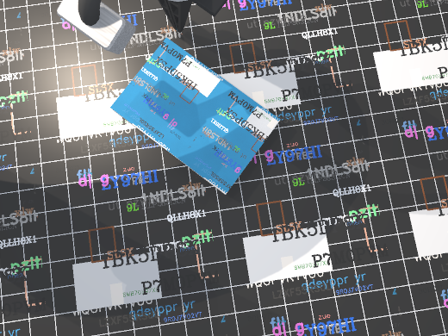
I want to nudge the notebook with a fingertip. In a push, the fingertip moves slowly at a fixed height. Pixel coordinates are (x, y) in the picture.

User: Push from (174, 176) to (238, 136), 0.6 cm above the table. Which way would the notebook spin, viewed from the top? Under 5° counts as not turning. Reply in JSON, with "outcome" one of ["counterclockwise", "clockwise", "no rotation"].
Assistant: {"outcome": "counterclockwise"}
